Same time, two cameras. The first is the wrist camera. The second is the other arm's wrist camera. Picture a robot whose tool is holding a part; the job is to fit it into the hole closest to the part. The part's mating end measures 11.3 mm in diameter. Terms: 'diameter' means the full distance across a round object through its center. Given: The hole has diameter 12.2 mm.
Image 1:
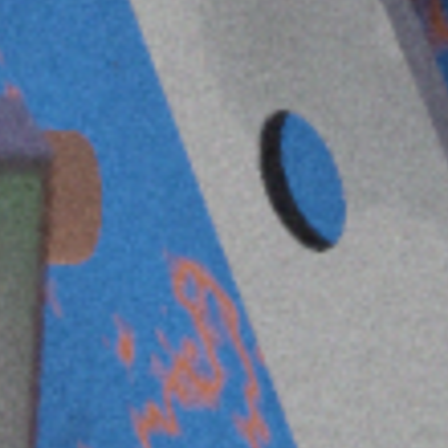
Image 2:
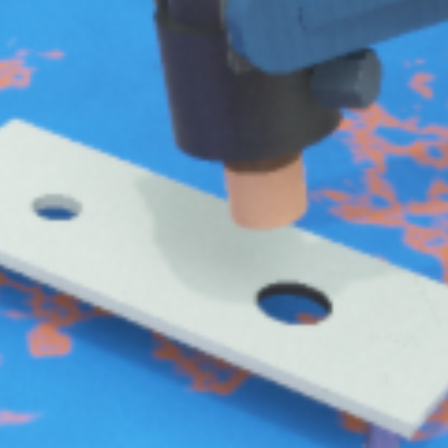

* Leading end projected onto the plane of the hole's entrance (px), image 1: (252, 152)
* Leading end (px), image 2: (269, 212)
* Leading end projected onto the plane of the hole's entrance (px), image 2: (254, 310)
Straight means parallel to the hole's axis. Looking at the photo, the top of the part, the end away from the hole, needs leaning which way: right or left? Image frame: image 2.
right
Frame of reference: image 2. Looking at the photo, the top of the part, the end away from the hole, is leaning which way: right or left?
left
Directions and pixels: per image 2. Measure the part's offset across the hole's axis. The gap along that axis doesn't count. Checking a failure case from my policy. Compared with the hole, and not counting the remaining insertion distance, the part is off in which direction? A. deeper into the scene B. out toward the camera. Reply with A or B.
B
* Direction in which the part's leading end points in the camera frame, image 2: [0.16, 0.80, 0.58]
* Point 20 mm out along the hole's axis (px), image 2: (314, 188)
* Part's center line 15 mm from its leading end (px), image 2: (256, 115)
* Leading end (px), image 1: (80, 196)
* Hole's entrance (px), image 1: (300, 180)
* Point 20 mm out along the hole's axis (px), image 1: (91, 236)
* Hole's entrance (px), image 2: (294, 303)
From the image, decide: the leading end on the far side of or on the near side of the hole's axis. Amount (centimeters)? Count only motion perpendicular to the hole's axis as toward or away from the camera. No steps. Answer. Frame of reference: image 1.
0.61 cm to the far side
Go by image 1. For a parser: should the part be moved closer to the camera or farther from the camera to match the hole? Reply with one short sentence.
It should be moved closer to the camera.
